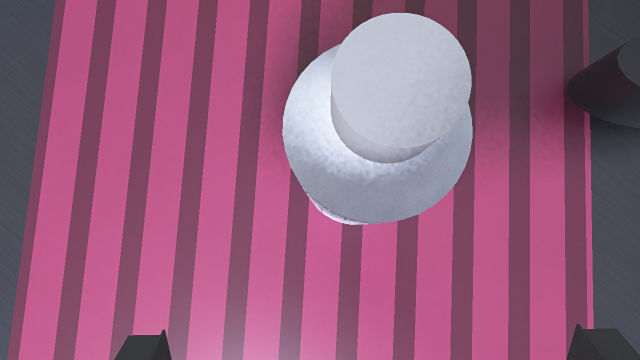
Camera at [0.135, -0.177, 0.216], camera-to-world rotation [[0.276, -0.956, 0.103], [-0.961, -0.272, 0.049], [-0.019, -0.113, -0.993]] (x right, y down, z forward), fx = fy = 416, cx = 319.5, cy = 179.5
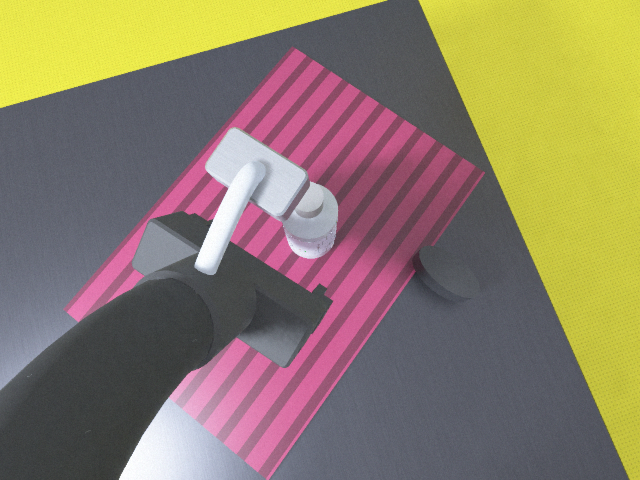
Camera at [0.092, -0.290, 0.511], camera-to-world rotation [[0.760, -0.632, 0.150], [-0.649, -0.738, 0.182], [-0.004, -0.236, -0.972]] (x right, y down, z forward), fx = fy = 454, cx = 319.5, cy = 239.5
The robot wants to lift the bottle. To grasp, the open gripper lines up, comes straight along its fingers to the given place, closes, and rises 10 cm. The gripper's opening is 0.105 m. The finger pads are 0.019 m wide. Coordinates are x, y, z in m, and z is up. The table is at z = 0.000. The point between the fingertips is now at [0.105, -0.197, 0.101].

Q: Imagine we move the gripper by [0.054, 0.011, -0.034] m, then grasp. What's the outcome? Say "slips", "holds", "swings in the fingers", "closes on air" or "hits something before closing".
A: holds

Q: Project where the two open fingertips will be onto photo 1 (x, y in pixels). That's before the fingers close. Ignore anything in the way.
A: [225, 171] and [515, 165]

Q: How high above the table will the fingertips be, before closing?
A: 0.067 m

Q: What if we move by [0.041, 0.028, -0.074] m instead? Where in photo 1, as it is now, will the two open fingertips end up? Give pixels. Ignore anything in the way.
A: [202, 199] and [432, 195]

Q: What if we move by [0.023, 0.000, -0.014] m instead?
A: [212, 266] and [558, 260]

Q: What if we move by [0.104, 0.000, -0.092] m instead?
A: [302, 98] and [508, 93]

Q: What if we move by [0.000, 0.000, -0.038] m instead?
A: [211, 324] and [506, 319]

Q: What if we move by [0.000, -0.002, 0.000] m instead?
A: [178, 359] and [575, 354]

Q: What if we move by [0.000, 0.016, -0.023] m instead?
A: [150, 320] and [476, 315]
